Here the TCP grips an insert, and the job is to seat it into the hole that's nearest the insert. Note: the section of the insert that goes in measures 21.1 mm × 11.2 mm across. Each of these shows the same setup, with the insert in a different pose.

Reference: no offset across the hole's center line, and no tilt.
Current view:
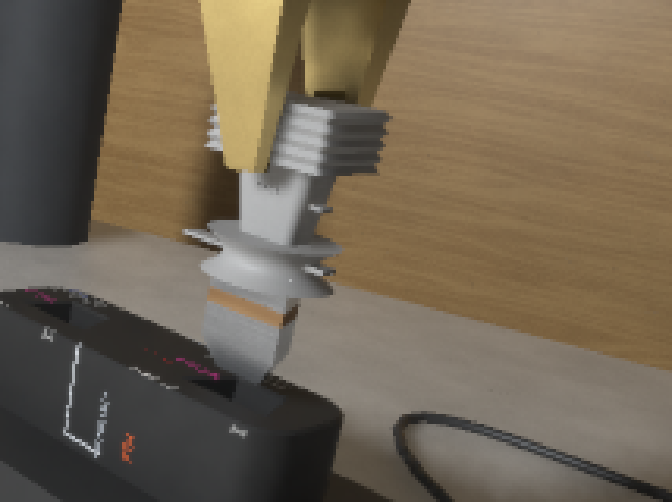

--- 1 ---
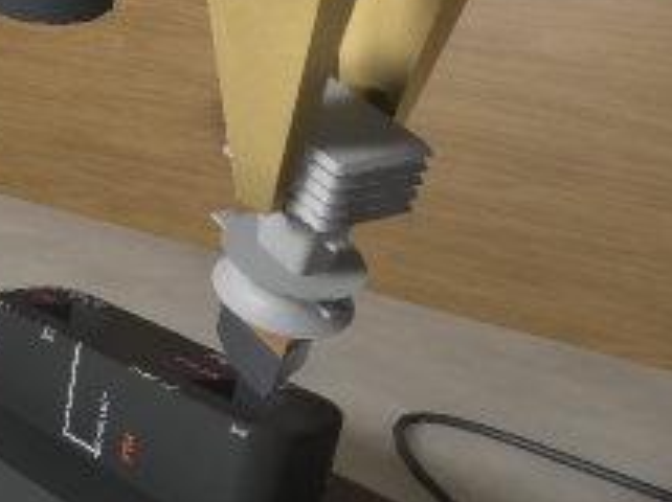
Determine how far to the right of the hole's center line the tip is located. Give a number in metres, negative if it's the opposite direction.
0.0027
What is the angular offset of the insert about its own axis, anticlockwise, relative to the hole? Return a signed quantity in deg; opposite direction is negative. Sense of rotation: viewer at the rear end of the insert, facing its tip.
-11
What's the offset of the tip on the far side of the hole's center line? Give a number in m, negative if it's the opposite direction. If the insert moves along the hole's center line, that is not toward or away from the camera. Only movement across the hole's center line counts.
-0.0141
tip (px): (258, 376)
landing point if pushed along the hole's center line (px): (250, 414)
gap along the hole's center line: 0.0090 m

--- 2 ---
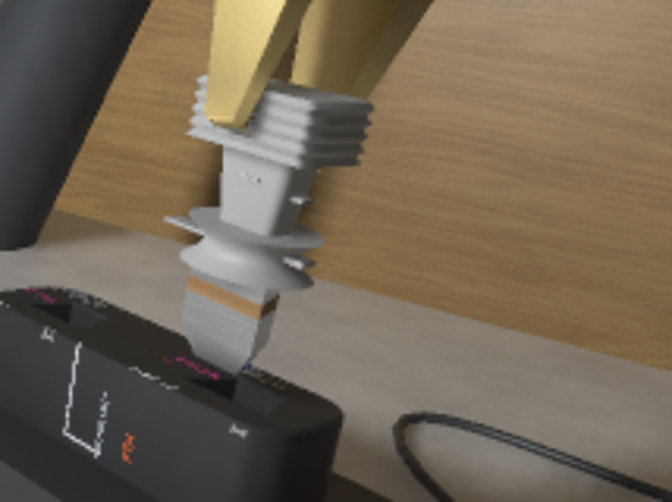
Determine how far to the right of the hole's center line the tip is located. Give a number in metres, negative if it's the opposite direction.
-0.0052
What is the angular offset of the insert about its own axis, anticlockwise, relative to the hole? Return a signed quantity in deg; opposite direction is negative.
0
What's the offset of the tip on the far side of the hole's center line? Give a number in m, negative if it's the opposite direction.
-0.0022
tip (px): (224, 363)
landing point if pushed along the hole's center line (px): (219, 389)
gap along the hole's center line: 0.0066 m

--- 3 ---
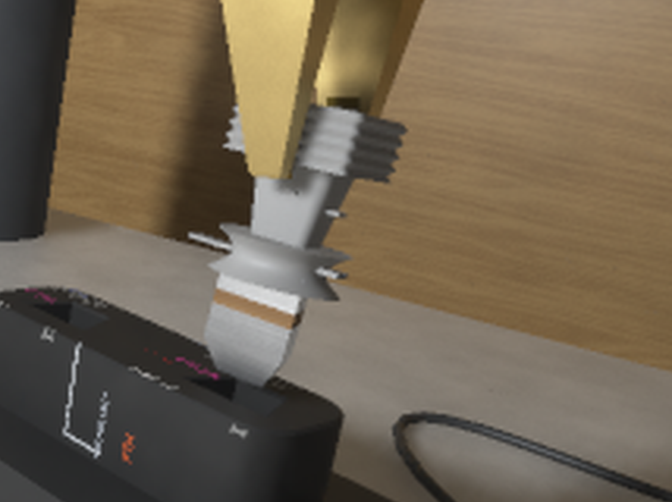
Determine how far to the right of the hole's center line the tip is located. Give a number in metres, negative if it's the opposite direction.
0.0003
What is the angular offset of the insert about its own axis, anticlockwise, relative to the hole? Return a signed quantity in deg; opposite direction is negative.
5
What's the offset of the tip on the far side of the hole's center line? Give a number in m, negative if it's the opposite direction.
0.0003
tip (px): (246, 377)
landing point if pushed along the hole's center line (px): (243, 391)
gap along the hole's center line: 0.0034 m
